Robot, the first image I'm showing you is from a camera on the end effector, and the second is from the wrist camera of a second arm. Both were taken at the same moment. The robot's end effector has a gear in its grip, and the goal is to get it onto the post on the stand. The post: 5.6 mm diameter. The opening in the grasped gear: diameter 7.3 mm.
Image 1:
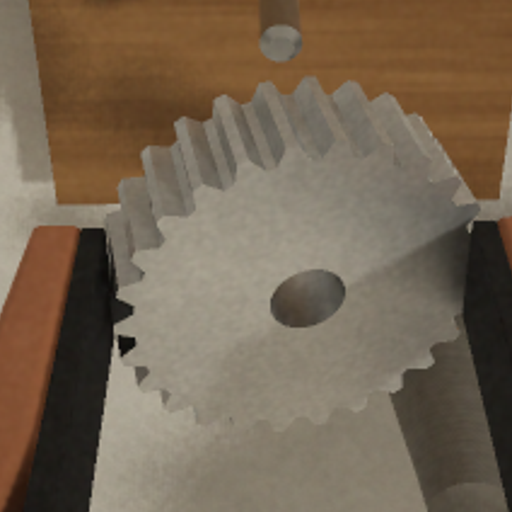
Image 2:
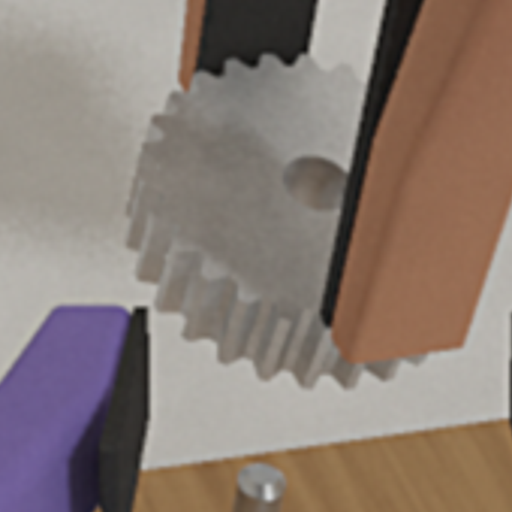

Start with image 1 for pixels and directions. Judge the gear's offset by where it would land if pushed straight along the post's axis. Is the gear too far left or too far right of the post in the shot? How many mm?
Left, 1 mm

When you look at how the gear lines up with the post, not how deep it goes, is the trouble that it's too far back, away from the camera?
Yes

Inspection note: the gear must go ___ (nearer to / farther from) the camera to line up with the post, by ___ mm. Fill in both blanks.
Nearer to, 1 mm

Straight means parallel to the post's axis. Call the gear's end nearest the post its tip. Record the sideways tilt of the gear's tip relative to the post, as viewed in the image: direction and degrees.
Left, 13°

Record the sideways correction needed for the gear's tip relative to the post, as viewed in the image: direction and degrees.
Right, 13°

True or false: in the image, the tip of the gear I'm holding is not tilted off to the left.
False
